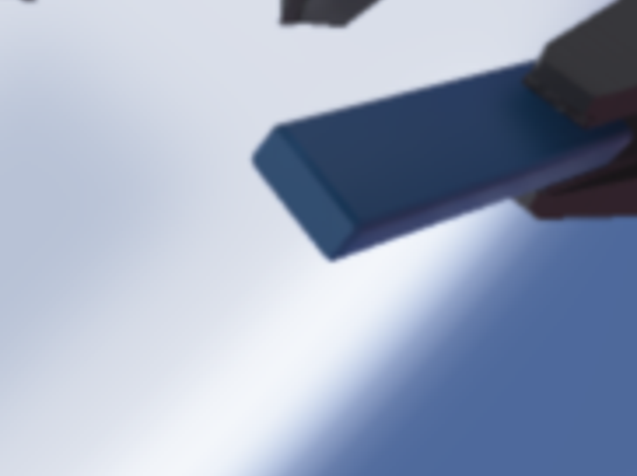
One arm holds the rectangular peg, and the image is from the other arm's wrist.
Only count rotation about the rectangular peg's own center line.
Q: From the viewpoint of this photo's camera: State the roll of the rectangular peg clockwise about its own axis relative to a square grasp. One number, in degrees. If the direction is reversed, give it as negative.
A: +12

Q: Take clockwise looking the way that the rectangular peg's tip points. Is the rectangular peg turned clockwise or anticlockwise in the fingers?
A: Anticlockwise

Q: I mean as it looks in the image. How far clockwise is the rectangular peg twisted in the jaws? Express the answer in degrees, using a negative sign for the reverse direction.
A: +12

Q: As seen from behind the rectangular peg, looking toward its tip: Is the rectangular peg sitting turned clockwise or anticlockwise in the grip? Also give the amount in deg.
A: Anticlockwise, 12°
